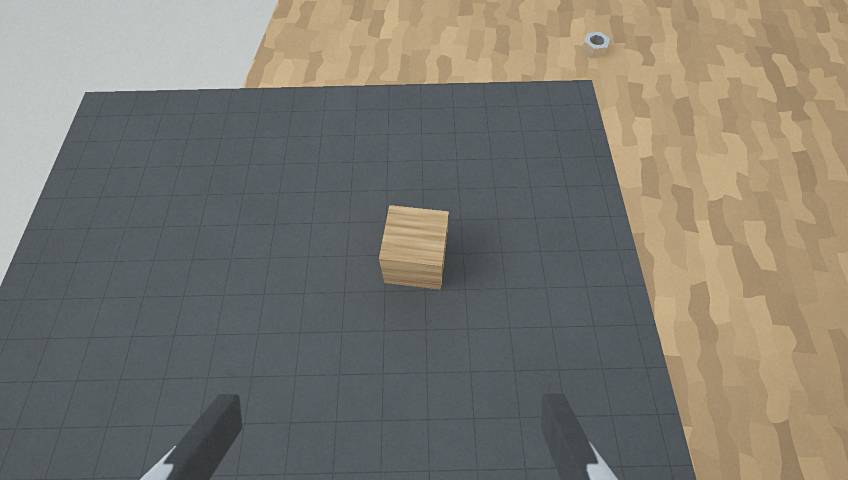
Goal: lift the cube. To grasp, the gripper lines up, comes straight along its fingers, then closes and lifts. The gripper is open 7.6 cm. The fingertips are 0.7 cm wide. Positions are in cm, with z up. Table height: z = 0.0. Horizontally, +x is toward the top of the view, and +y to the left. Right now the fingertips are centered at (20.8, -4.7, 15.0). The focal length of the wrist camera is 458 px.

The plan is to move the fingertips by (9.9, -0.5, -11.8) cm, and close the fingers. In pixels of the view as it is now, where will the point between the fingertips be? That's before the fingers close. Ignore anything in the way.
(420, 257)

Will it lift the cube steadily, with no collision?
Yes.
